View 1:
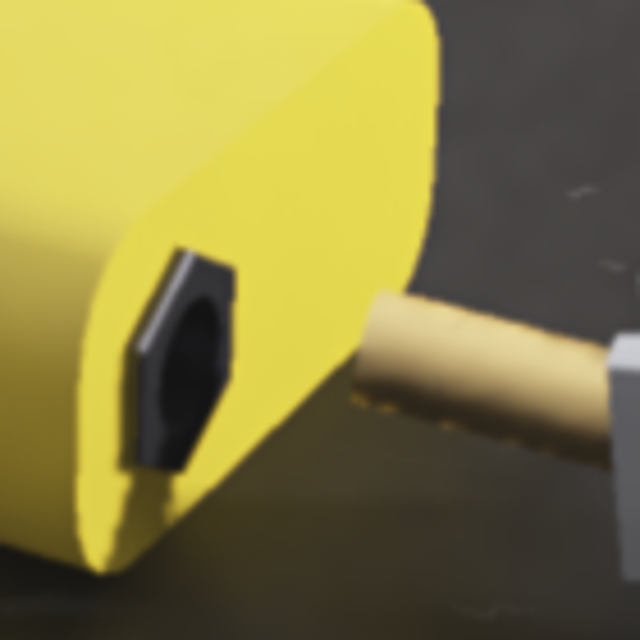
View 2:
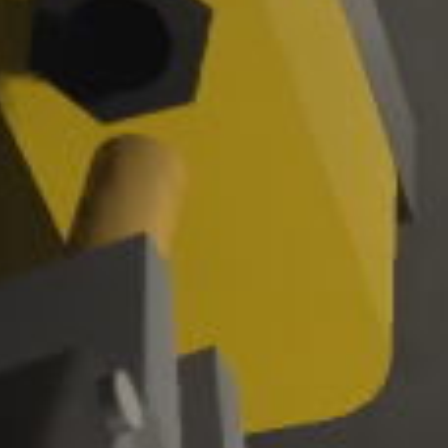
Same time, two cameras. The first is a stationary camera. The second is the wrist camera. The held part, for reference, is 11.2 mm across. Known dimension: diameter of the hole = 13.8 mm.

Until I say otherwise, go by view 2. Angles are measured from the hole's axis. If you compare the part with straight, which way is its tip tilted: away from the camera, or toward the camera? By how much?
Toward the camera, 11 degrees
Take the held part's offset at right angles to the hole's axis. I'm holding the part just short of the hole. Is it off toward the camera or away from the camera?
It's off away from the camera.
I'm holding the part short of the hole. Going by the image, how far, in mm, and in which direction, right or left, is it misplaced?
7.2 mm, right
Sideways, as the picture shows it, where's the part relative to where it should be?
Too far right
